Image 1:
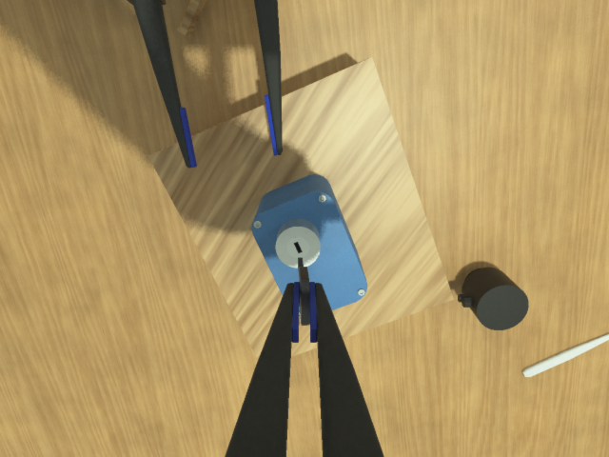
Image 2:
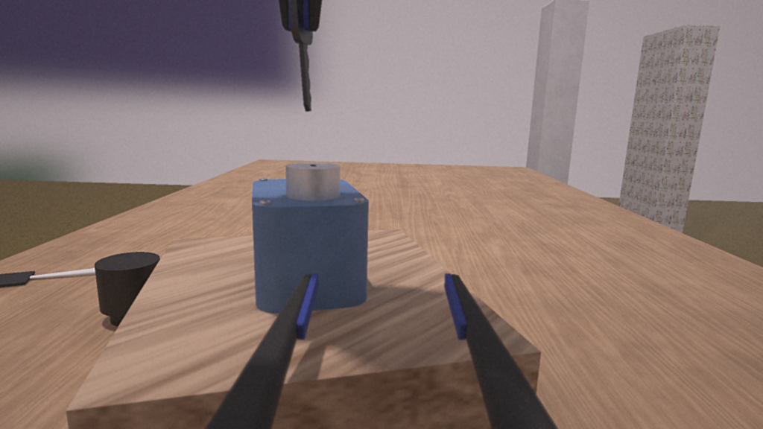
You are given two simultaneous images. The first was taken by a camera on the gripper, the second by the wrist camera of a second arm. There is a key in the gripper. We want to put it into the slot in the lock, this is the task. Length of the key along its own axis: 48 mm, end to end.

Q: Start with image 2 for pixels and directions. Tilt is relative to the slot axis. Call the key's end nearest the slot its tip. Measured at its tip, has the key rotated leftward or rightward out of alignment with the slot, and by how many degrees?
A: Rightward, 4°
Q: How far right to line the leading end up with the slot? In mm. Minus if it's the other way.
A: +1.9
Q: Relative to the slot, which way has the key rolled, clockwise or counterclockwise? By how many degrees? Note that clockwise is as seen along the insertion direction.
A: Clockwise, 23 deg
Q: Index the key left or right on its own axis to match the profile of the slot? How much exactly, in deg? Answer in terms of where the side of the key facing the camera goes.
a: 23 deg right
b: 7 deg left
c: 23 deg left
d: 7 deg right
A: a
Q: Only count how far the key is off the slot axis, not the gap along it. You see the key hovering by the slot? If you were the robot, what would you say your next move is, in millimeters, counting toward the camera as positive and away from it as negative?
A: -1.8 mm
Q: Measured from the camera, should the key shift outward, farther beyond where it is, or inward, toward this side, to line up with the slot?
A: Outward
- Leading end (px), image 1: (299, 261)
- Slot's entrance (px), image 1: (298, 247)
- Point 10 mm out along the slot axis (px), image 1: (297, 254)
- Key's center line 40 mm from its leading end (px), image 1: (304, 297)
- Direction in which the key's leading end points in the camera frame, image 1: [-0.06, -0.28, 0.96]
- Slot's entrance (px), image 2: (313, 165)
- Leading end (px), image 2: (308, 111)
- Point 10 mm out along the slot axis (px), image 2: (312, 143)
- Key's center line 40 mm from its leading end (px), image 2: (301, 12)
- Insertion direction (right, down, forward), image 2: [-0.03, 0.97, 0.23]
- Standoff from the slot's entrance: 24.0 mm
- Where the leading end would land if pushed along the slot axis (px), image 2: (308, 166)
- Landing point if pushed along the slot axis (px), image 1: (300, 243)
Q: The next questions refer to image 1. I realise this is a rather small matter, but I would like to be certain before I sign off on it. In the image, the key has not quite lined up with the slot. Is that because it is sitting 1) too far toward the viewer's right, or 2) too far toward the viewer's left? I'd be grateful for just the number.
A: 1
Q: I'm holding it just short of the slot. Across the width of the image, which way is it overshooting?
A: To the right.
